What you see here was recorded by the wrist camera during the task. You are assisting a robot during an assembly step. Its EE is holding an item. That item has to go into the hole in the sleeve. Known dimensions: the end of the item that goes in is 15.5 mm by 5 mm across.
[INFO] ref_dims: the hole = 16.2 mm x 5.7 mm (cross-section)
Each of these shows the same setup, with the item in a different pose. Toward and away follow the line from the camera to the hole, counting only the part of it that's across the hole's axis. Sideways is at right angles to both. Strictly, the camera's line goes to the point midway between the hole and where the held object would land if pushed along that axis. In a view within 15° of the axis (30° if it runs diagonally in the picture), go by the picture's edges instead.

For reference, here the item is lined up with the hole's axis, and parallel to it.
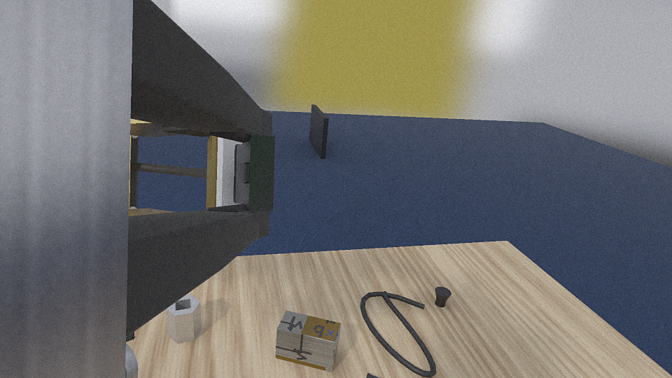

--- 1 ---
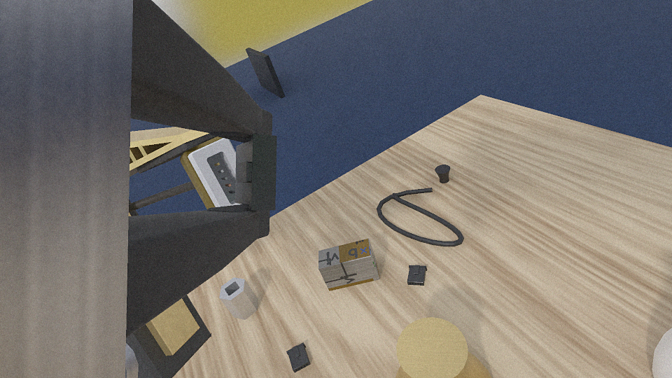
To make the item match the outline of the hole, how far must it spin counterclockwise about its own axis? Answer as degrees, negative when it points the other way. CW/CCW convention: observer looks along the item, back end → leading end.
29
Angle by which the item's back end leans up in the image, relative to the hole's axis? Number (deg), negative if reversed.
0
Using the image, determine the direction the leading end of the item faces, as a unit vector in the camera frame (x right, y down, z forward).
[-0.44, -0.01, 0.90]

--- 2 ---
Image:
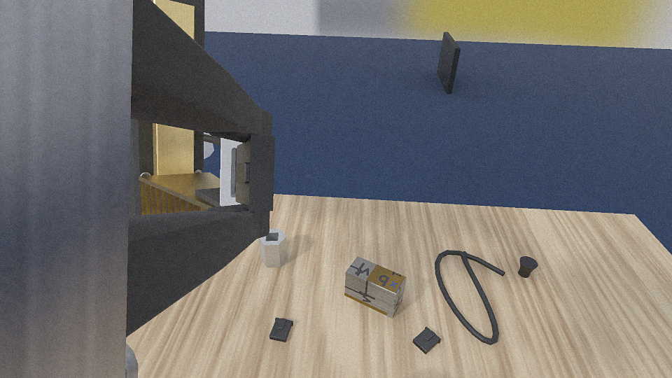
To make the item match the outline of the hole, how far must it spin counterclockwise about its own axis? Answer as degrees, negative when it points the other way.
0
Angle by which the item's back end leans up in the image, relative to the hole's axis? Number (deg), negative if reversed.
10
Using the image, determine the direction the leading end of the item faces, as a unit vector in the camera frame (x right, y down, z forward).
[-0.41, -0.03, 0.91]

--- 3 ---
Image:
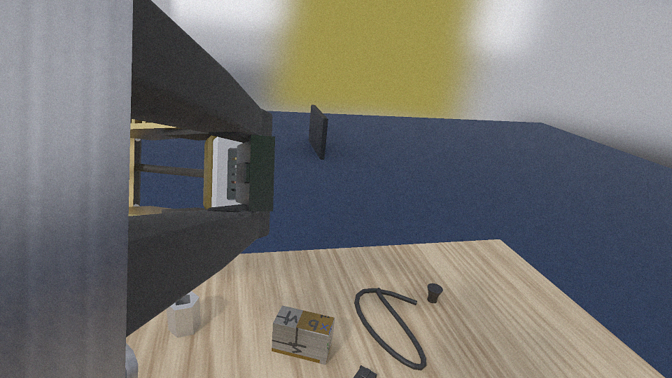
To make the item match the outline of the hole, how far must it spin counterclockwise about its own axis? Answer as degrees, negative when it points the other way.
0
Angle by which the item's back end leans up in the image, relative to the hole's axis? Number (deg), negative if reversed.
0
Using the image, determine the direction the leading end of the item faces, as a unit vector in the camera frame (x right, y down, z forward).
[-0.41, -0.03, 0.91]

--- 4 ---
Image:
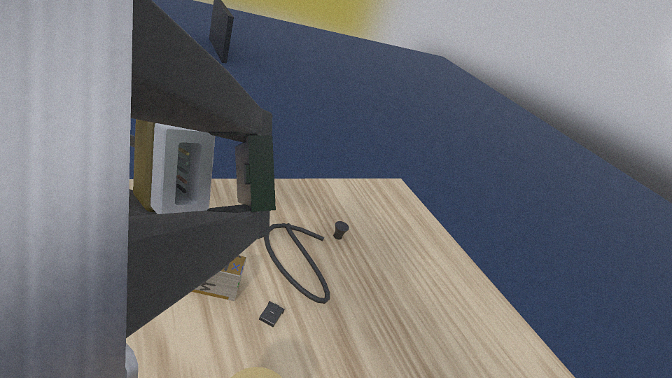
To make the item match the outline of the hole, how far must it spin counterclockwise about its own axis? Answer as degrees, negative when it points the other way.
-4
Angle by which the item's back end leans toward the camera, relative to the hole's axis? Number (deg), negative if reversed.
20
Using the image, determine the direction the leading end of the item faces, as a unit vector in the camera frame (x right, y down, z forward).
[-0.41, -0.03, 0.91]

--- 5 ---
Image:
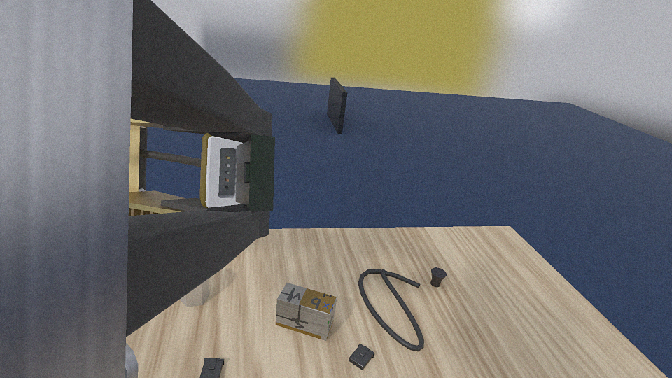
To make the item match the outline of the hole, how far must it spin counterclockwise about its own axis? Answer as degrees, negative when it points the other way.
0
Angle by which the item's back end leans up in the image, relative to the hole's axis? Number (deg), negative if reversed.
4
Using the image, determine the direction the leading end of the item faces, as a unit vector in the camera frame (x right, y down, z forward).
[-0.41, -0.03, 0.91]

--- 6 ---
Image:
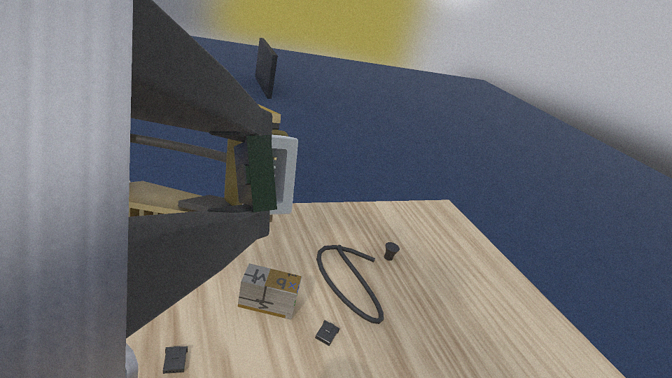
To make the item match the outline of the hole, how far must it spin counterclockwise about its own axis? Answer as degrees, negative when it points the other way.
-7
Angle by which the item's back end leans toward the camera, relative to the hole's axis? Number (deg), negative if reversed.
12
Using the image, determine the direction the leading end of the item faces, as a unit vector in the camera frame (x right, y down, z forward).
[-0.41, -0.03, 0.91]

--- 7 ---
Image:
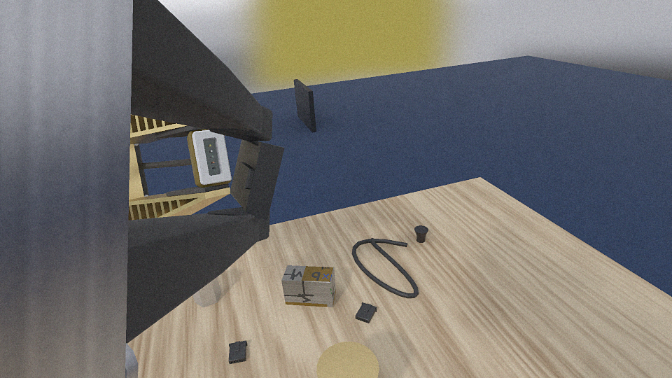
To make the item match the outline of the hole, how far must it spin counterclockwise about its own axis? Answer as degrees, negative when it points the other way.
20
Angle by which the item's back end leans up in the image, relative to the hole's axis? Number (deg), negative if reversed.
-11
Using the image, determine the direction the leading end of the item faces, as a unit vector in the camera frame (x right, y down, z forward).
[-0.43, -0.22, 0.87]
